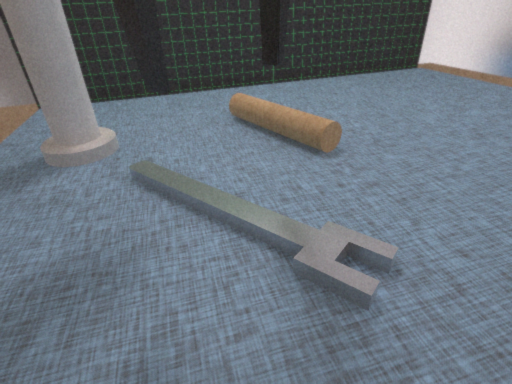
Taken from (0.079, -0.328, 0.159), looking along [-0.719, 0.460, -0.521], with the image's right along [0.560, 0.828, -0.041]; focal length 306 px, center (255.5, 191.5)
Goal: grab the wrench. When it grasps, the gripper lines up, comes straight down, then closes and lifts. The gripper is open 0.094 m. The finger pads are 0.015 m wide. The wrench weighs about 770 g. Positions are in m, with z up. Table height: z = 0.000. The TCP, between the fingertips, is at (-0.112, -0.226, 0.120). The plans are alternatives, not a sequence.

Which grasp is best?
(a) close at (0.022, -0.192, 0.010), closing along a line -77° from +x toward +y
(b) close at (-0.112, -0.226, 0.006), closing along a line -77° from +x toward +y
(b)

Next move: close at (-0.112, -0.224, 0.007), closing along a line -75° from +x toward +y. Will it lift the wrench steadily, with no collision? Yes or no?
Yes
